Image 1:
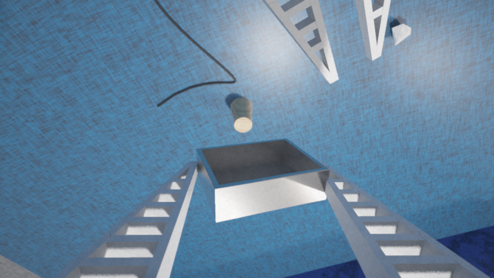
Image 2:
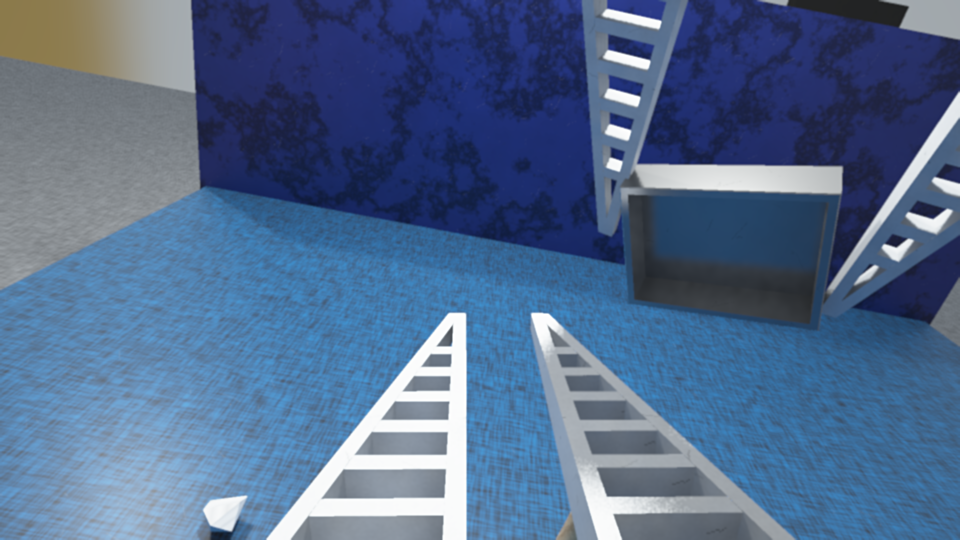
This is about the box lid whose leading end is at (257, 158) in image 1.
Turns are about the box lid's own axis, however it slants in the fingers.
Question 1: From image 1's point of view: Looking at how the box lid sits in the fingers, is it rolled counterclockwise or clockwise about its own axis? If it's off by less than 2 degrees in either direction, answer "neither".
Counterclockwise
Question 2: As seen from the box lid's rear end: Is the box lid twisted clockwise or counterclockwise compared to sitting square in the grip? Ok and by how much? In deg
18 degrees clockwise
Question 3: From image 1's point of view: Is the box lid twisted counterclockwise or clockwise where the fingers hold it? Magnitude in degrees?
18 degrees counterclockwise
